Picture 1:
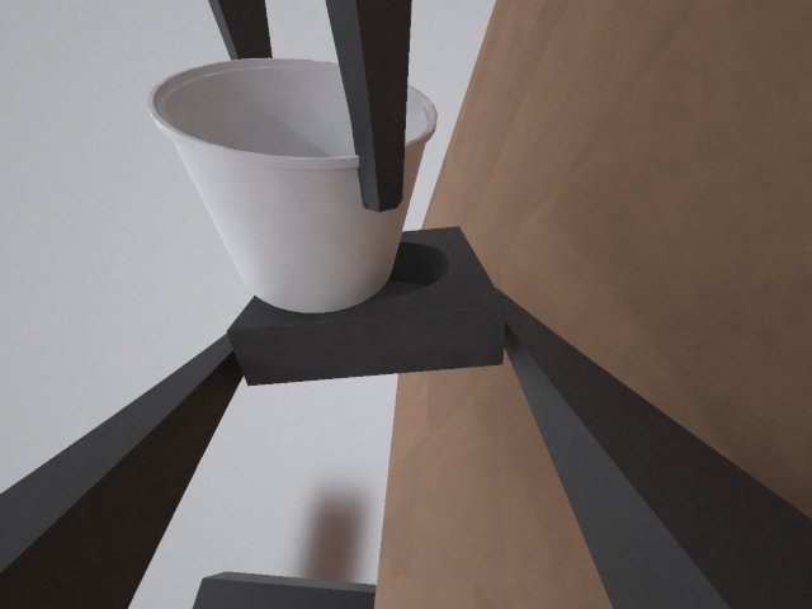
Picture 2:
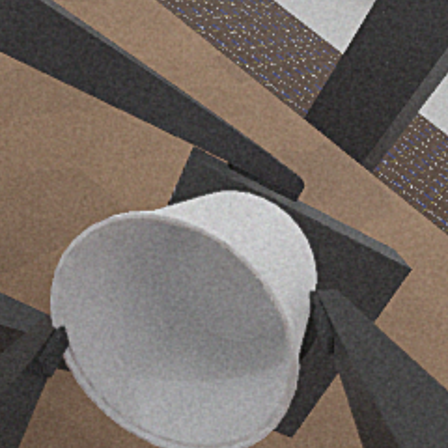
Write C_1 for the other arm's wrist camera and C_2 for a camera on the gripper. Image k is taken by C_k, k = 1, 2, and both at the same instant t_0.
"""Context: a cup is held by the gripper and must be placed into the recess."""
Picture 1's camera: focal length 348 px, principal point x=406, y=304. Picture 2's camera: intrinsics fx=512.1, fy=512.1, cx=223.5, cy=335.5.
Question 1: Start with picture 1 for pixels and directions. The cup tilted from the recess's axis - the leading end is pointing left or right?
left
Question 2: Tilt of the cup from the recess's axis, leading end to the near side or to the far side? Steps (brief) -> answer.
If it were straight, the cup would be seen about 71° from end-on
It's seen about 50° from end-on
Its rear end leans 71 - 50 = 21° to the near side, so its leading end points to the far side
Final answer: far side
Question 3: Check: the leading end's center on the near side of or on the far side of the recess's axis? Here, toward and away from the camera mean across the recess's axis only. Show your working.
Picture 1: leading end at x=319, y=257, recess at x=376, y=266
Picture 2: leading end at x=236, y=272, recess at x=241, y=318
Let g be the gap along the axis, d the offset away from picture 1's camera, and s the offset to the right in picture 1
s ≈ -21.0 mm
In picture 1 it looks 5.8 mm out along the axis: 0.93 g + 0.37 d + 0.03 s = 5.8
In picture 2 it looks -0.3 mm across the axis (right is positive): 0.93 d - 0.37 s = -0.3
Solving: g = 10.4 mm, d = -8.7 mm
Final answer: near side
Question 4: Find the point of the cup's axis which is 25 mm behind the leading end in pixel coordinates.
x=313, y=195
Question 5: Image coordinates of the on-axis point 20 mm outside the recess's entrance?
x=369, y=217
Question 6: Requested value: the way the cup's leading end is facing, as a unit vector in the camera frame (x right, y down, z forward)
[-0.11, 0.67, 0.73]
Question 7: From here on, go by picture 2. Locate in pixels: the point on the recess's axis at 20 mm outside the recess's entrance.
x=243, y=344
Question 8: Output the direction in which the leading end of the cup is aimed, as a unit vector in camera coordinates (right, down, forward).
[0.37, -0.46, 0.81]
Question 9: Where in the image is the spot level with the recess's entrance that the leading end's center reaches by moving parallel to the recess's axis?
x=235, y=261
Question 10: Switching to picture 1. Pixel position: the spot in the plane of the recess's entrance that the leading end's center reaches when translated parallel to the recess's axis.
x=324, y=282
